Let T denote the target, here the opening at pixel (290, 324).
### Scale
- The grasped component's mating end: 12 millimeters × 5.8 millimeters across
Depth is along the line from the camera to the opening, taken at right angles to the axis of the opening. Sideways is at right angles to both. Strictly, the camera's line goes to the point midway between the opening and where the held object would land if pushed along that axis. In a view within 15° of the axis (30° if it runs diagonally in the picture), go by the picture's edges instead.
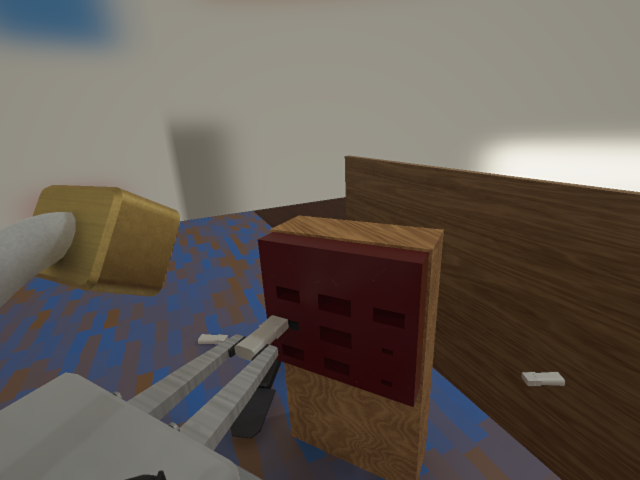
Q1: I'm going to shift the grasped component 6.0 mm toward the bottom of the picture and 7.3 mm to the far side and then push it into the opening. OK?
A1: Yes. It's already straight, so go ahead.
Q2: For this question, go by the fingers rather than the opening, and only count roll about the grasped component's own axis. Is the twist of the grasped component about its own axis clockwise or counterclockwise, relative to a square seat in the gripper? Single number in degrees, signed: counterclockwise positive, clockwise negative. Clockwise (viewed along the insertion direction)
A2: 0
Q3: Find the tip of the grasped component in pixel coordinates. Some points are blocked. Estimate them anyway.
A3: (280, 321)
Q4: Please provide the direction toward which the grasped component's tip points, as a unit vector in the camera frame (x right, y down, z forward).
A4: [0.47, -0.31, 0.82]
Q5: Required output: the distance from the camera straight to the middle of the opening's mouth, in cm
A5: 22.6 cm
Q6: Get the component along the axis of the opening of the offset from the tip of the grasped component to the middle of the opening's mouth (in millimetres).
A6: 11.1 mm
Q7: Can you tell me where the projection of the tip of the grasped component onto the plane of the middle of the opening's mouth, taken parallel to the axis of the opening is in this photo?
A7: (290, 312)
